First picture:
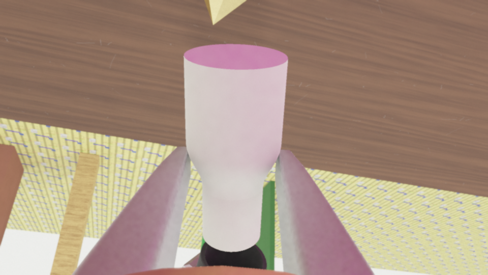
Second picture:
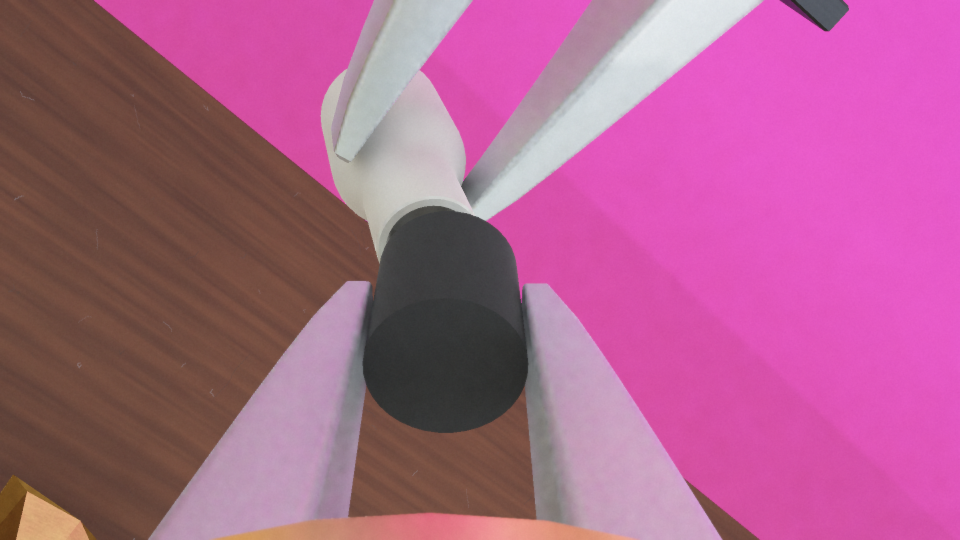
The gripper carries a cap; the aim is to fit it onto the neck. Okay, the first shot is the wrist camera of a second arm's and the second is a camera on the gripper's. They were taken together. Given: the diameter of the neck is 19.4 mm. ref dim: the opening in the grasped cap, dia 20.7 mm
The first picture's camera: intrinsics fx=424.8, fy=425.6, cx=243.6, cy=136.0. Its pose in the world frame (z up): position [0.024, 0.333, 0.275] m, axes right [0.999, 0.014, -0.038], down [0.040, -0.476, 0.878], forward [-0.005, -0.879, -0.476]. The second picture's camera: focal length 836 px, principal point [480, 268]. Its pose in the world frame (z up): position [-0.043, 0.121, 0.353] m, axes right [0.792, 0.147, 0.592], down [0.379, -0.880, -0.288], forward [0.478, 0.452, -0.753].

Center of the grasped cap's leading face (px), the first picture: [234, 257]
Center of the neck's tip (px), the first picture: [231, 233]
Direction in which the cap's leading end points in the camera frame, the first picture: [0.25, -0.85, -0.47]
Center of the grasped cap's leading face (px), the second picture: [448, 272]
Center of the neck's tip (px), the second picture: [429, 244]
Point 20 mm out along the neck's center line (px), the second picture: [453, 307]
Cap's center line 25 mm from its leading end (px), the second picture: [445, 357]
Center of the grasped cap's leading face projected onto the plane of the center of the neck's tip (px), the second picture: [437, 244]
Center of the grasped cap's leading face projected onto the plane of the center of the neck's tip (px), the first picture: [234, 234]
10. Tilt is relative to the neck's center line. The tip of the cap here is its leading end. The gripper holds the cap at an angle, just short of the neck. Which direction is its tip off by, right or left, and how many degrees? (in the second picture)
Right, 11.1 degrees
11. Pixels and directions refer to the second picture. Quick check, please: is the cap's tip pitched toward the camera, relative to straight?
No
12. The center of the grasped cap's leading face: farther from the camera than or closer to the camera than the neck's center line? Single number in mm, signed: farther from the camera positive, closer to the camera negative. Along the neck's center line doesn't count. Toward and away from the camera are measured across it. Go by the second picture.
0.5
